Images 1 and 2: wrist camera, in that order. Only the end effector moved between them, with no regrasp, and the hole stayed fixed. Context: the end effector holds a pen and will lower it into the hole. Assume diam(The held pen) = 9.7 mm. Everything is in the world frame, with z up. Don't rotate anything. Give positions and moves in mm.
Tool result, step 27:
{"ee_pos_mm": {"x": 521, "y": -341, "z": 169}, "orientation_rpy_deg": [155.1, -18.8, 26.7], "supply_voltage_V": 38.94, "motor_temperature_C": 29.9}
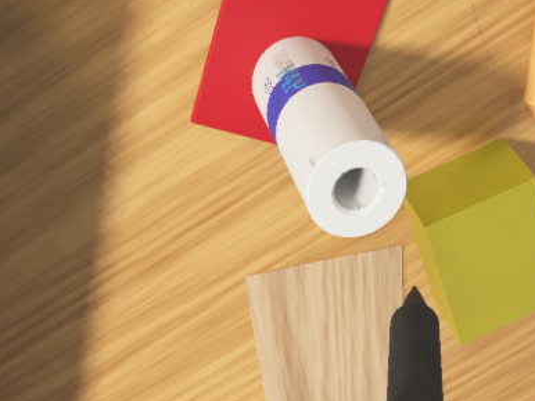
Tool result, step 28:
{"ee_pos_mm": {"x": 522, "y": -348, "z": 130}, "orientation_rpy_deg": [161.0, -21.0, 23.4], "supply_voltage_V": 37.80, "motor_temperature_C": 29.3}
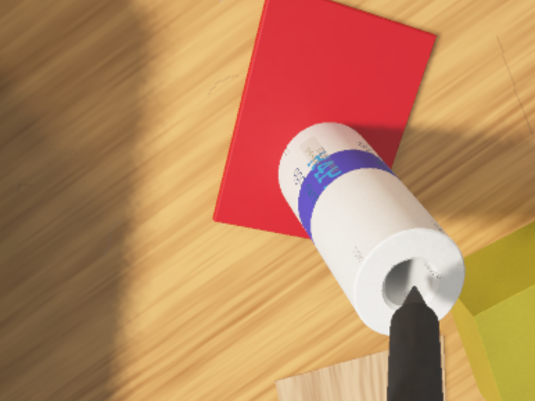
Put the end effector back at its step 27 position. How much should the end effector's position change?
{"x": -1, "y": 7, "z": 39}

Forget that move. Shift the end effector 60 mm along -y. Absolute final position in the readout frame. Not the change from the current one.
{"x": 522, "y": -408, "z": 130}

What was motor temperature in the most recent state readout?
29.3 C
